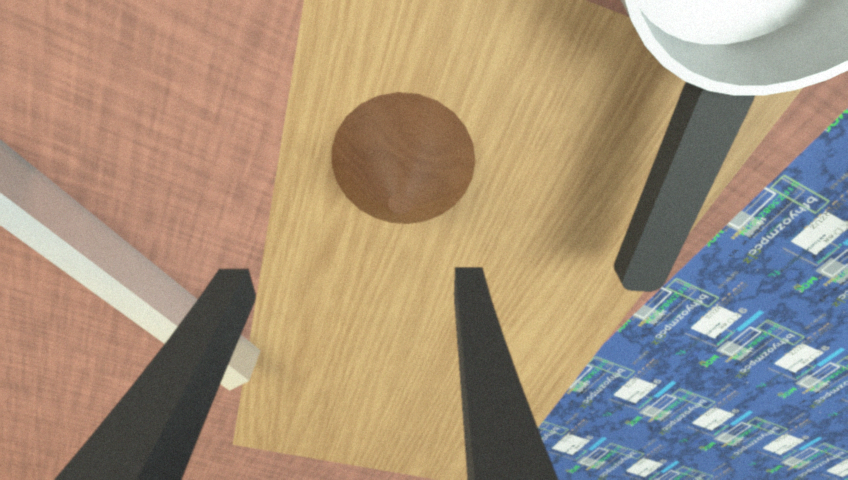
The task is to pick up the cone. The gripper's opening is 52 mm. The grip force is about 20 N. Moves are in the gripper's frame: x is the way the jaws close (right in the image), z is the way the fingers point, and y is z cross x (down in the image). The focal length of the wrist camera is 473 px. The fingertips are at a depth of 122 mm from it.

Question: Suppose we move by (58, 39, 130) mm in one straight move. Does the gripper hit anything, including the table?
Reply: Yes.
